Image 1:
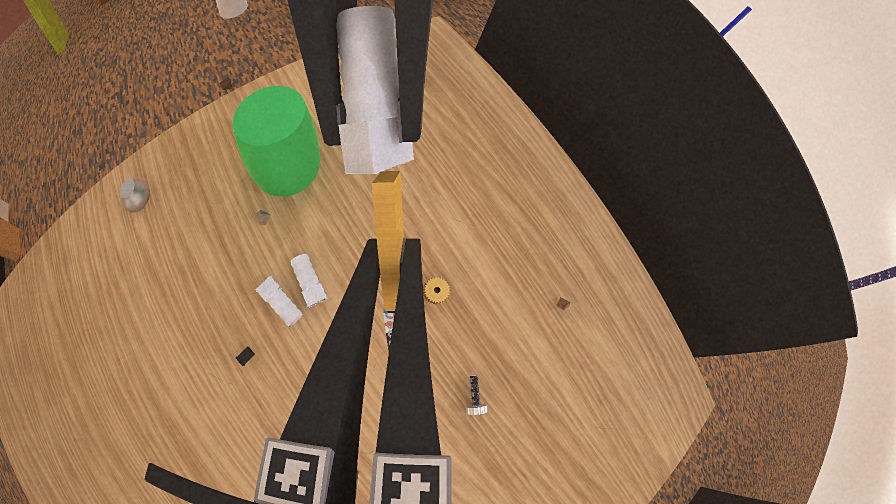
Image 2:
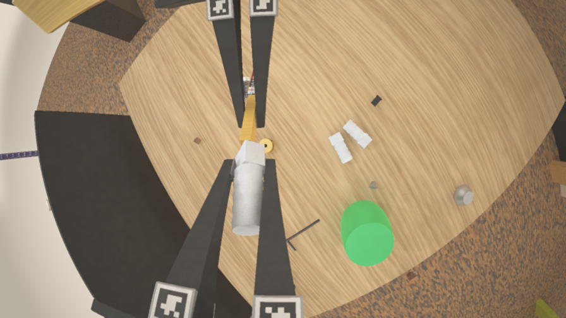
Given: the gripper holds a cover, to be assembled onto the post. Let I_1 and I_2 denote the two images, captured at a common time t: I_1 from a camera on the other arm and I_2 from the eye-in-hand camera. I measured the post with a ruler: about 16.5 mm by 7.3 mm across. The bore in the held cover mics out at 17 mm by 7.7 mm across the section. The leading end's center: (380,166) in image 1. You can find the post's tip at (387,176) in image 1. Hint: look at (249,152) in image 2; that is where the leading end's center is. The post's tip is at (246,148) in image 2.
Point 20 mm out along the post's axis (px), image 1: (384,119)
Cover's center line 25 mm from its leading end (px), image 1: (372,94)
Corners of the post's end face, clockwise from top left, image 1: (381,171), (400,170), (393,182), (371,182)
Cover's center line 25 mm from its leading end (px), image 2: (248,184)
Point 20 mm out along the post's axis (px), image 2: (243,172)
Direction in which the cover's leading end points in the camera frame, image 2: [-0.07, -0.80, 0.60]
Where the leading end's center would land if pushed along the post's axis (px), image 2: (249,148)
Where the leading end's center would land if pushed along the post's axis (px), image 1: (381,176)
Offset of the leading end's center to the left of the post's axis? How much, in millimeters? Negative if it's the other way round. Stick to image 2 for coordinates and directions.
-1.9
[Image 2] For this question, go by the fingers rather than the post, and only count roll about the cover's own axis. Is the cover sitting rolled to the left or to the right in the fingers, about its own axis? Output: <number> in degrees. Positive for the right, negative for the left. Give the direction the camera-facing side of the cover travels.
+28
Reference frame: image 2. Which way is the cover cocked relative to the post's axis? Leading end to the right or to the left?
Left
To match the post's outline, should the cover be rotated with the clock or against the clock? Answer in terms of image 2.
against
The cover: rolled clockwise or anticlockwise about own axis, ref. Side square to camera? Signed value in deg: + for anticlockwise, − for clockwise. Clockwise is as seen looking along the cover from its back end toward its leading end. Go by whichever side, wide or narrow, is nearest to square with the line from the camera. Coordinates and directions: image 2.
-19
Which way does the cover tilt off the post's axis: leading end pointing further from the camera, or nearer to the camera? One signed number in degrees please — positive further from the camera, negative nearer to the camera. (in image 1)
-2
